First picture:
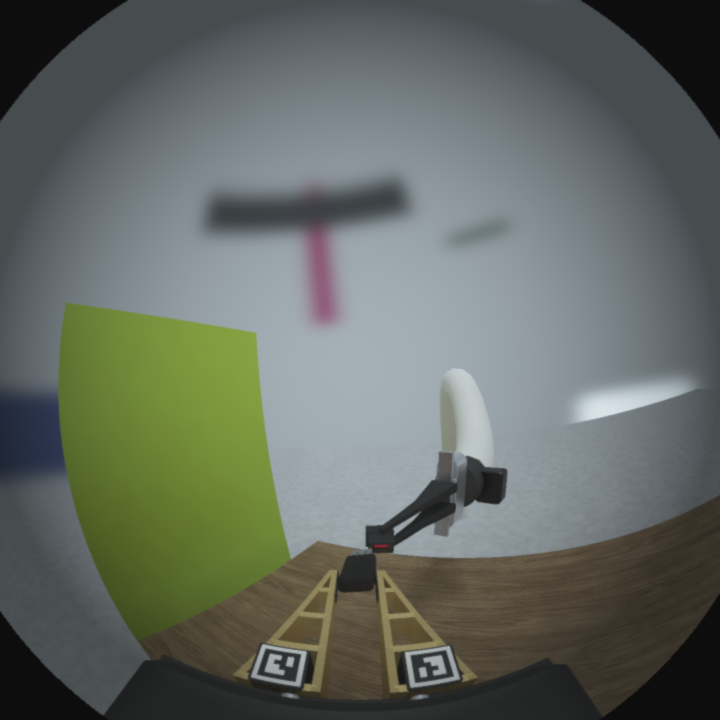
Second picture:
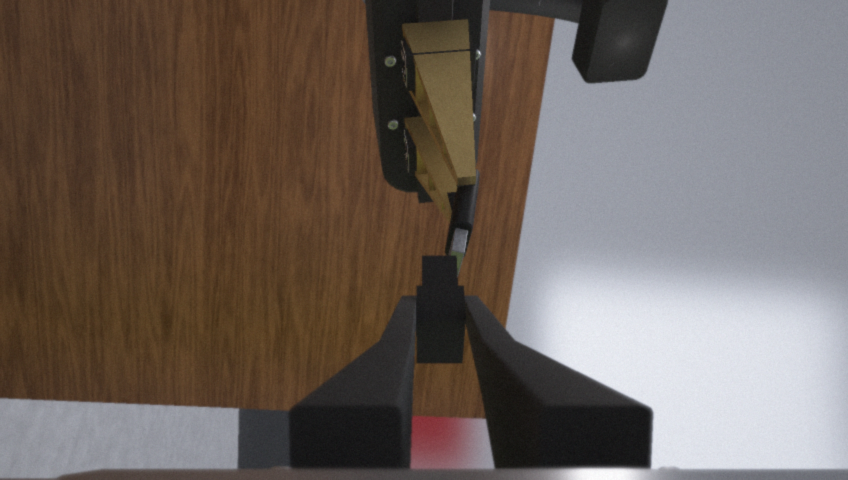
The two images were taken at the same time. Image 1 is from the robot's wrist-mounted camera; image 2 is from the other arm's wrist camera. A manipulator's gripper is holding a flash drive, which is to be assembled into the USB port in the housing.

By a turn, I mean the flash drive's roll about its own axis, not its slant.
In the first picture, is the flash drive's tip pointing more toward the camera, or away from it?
away

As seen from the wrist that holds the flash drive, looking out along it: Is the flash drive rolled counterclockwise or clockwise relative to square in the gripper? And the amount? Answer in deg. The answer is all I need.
9° counterclockwise

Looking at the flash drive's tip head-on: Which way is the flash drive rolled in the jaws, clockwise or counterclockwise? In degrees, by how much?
9° clockwise
